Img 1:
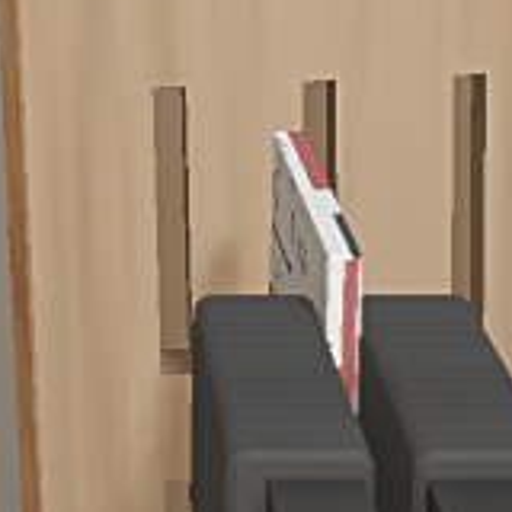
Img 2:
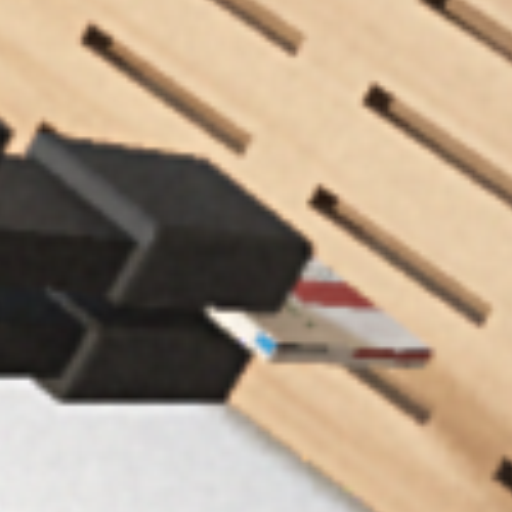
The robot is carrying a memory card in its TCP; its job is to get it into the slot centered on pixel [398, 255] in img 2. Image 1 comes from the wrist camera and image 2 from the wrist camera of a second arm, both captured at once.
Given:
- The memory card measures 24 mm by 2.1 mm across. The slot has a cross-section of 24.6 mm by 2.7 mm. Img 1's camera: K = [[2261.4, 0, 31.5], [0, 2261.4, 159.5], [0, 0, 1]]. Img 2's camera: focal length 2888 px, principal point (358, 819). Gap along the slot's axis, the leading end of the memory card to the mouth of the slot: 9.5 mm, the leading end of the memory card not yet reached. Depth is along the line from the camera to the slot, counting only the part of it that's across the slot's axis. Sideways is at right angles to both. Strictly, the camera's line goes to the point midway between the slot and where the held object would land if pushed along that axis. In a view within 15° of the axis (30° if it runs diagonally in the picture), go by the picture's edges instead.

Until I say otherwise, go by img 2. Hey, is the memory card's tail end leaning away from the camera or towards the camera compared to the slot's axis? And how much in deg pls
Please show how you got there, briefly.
If it were straight, the memory card would be seen about 29° from end-on
It's seen about 28° from end-on
Its tail end leans 29 - 28 = 1° towards the camera, so its leading end points away from the camera
Answer: towards, 1 degree
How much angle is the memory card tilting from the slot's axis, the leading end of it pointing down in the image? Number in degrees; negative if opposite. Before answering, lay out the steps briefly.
Leading end at (345, 292)
10 mm back along its center line: (297, 288)
If it were straight, that would be at (296, 288)
The difference has a component of 0.5 px up in the image
At about 10.27 px/mm, that's 0.5 / 10.27 = 0.0 mm
Its tail end leans asin(0.0 / 10) = 0° that way
Answer: 0
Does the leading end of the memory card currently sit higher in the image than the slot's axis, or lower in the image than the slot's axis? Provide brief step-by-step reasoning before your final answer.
Leading end at (345, 292), slot at (398, 255)
Gap along the axis ≈ 9.5 mm
Pushed straight in, it lands at (388, 295)
Its miss has a component of 41.3 px down in the image
Scale that way ≈ 9.72 px/mm
Offset = 41.3 / 9.72 = 4.2 mm
Answer: lower
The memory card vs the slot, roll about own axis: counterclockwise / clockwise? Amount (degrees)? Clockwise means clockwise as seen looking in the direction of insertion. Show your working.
Across its leading end, its midline runs from (339, 301) to (350, 283)
Matched to the slot, that would run from (340, 301) to (350, 283)
So it's rolled about 2° clockwise
Answer: clockwise, 2 degrees
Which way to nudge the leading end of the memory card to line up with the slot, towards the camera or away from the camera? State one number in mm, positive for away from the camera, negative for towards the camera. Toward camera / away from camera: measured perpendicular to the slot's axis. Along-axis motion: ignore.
-0.8
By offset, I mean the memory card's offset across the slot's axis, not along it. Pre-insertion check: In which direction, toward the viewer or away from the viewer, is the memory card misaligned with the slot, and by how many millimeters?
Away from the viewer, 0.8 mm
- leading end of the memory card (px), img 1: (282, 279)
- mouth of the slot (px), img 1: (320, 227)
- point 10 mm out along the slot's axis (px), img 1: (336, 264)
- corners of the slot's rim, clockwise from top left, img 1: (302, 81), (336, 79), (338, 368), (305, 369)
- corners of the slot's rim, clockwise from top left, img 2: (318, 182), (493, 307), (481, 329), (306, 204)
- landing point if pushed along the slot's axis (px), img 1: (270, 243)
